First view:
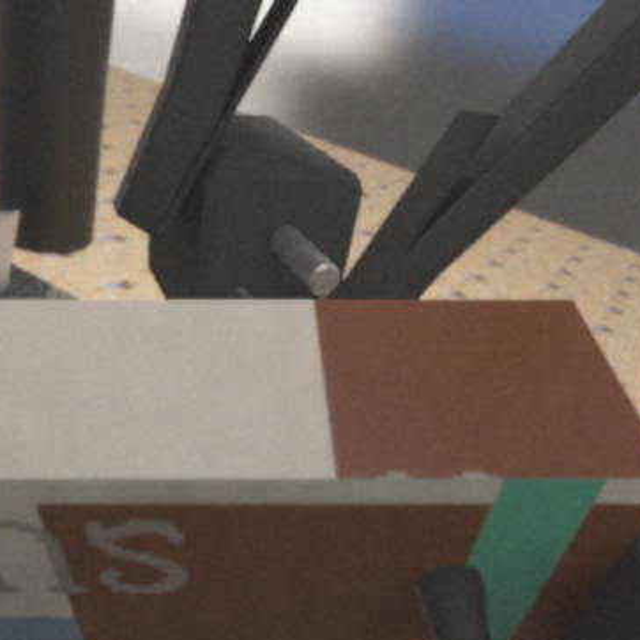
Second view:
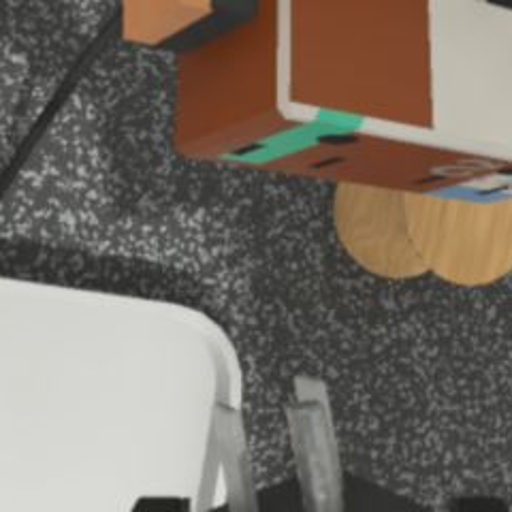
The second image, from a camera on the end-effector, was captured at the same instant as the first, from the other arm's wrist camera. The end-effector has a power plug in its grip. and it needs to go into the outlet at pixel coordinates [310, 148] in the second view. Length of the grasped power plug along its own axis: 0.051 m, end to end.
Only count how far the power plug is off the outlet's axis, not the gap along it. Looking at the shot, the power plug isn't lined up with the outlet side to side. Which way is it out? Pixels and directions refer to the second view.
Left

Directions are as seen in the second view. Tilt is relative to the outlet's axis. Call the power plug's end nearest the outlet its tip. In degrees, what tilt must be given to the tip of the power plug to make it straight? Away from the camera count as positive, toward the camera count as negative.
+17°

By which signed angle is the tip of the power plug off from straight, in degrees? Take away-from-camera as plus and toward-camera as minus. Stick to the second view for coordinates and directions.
-17°

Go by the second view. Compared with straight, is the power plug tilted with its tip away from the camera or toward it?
It's tilted with its tip toward the camera.

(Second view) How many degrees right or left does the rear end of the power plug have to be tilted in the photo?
11° left.

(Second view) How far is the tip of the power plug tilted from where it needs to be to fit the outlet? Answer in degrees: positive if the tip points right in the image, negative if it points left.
-11°

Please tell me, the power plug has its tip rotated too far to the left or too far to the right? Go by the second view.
Too far to the left.

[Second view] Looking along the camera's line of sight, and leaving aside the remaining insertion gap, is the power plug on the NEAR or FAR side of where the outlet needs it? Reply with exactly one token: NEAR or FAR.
FAR
